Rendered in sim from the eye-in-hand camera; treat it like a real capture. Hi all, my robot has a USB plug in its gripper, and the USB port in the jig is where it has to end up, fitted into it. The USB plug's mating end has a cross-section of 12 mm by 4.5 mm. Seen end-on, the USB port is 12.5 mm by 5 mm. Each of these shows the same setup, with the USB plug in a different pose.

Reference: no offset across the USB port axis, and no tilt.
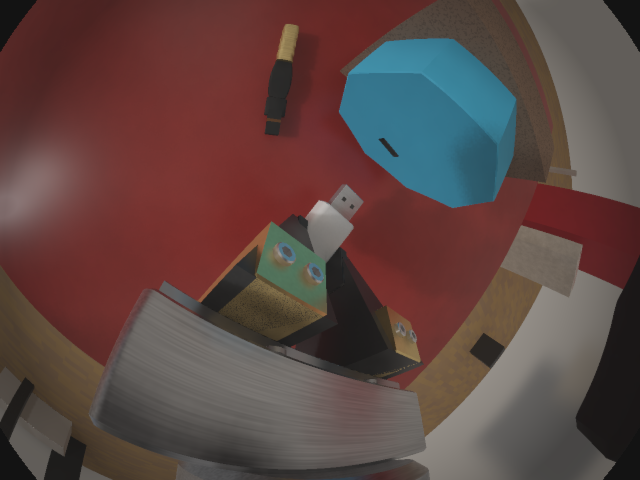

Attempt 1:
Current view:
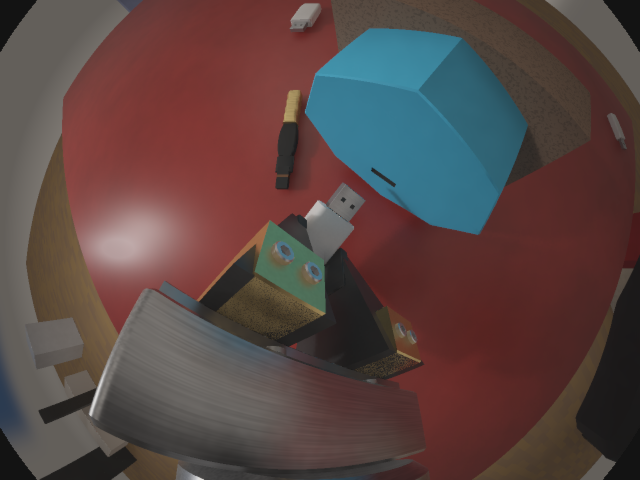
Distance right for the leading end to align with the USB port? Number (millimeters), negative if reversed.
6
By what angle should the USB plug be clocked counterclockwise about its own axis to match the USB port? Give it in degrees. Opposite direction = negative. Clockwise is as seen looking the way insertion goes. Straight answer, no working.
35
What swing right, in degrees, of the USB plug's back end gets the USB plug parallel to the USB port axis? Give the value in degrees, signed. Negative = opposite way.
1
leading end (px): x=354, y=191

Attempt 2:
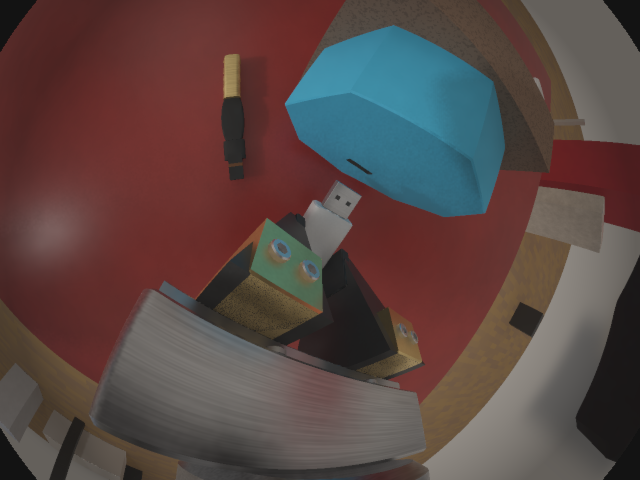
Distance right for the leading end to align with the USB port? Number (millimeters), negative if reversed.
0
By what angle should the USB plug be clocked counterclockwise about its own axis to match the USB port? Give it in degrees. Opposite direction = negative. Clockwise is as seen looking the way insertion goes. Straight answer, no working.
0
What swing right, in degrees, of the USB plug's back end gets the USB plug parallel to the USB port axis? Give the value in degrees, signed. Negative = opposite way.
5
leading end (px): x=349, y=187

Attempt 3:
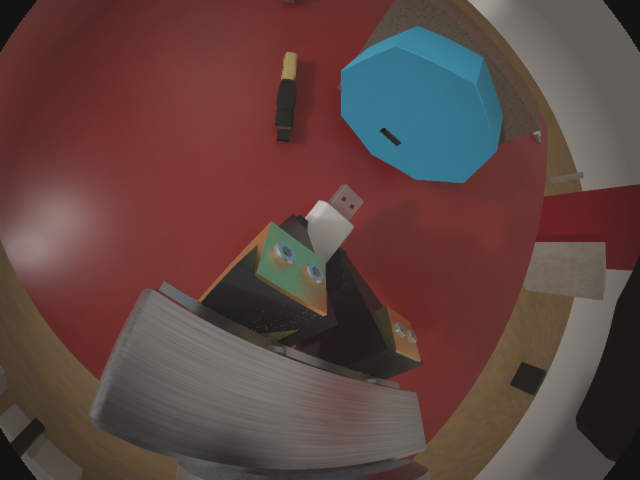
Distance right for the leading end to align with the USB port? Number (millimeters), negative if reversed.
0
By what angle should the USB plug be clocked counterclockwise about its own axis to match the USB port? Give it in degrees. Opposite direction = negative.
12
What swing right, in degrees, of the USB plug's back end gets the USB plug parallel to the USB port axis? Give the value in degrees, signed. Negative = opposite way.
5
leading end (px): x=353, y=192

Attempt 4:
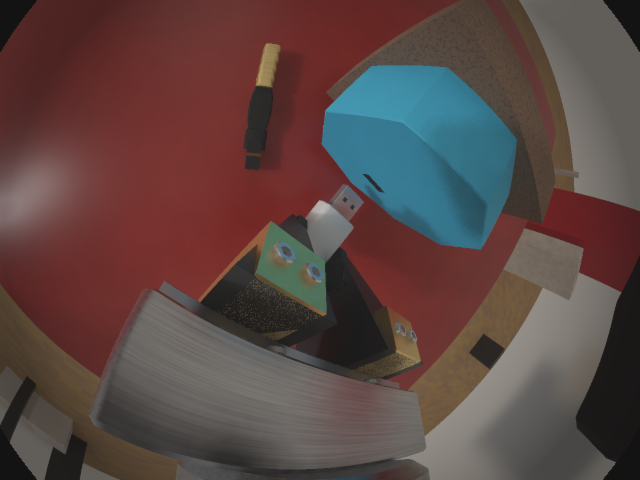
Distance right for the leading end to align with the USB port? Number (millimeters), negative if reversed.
4
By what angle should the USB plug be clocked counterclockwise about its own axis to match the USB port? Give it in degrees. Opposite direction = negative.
6
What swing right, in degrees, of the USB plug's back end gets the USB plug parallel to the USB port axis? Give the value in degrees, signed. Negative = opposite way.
0
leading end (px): x=353, y=192

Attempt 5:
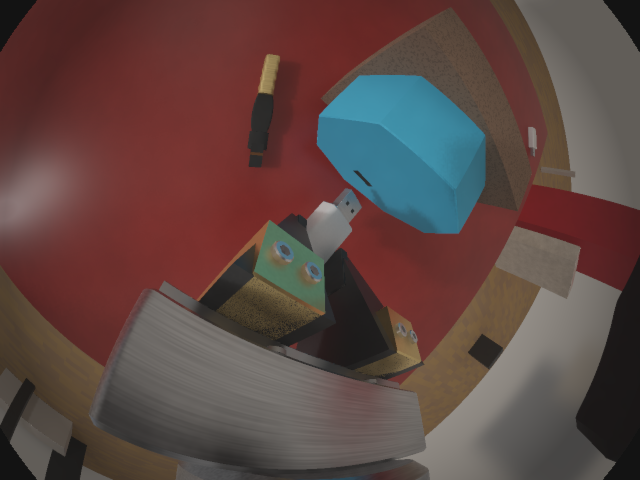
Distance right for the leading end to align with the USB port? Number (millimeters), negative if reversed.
-2
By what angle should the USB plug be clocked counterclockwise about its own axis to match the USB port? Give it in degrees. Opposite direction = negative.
15
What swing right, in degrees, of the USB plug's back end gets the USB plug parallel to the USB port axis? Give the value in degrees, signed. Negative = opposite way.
3
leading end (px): x=354, y=197

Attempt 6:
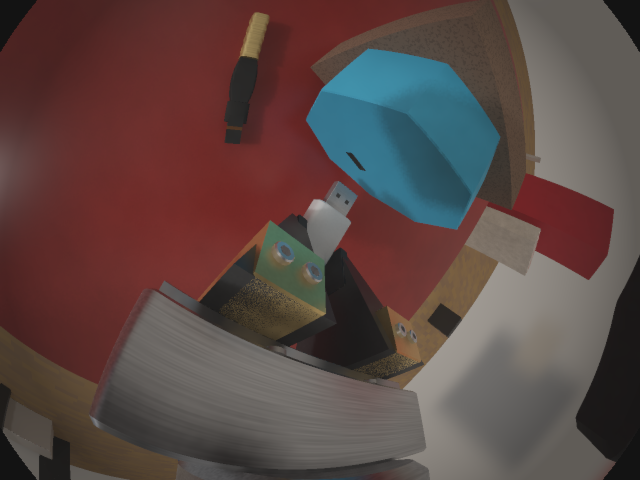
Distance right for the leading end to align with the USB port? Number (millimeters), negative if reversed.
-4
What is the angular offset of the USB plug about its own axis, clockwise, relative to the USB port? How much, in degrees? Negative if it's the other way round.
-13
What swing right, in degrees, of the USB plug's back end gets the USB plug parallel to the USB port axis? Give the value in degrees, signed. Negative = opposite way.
-6
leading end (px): x=346, y=188

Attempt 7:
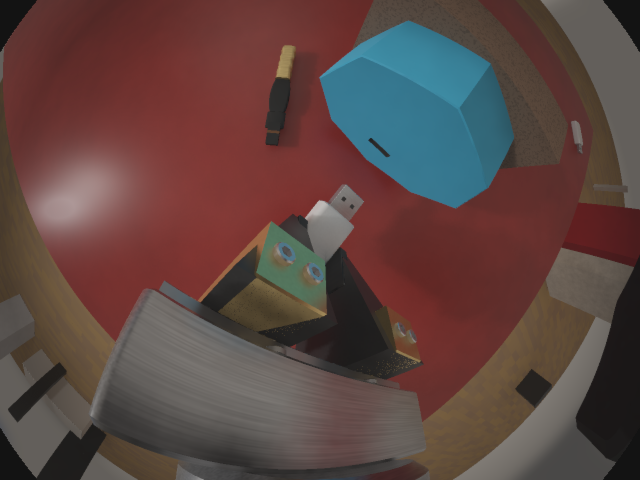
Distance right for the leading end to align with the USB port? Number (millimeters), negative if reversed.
-4
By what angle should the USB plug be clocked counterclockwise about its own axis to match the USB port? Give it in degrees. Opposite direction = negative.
12
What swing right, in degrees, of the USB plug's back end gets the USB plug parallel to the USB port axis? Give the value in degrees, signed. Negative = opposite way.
-2
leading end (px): x=353, y=192
